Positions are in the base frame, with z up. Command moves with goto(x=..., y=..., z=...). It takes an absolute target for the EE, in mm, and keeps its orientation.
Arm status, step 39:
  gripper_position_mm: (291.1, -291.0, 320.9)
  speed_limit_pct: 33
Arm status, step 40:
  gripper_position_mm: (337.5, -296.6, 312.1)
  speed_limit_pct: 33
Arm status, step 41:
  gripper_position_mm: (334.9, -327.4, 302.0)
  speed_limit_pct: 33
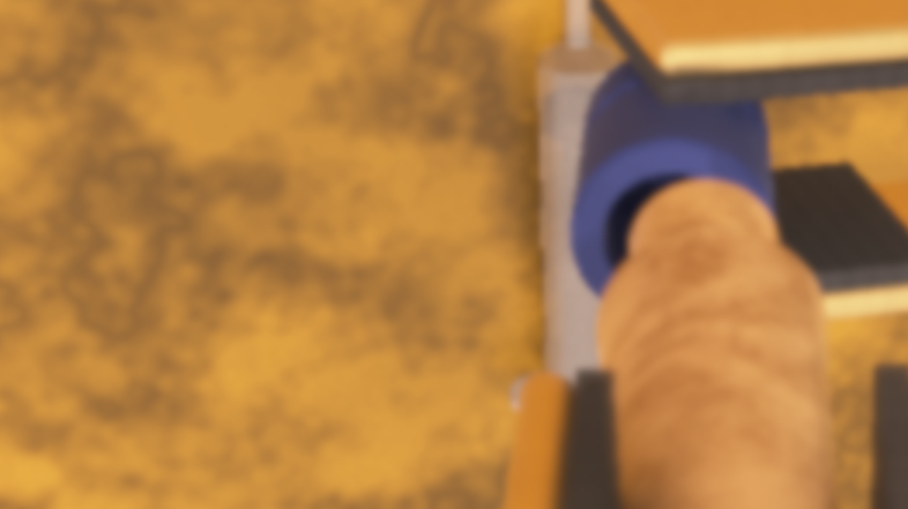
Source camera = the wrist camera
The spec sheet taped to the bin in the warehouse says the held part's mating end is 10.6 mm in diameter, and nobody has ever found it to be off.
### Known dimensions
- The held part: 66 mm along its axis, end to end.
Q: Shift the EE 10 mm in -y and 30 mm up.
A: goto(x=334.9, y=-337.4, z=332.0)
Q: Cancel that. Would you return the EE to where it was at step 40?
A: goto(x=337.5, y=-296.6, z=312.1)
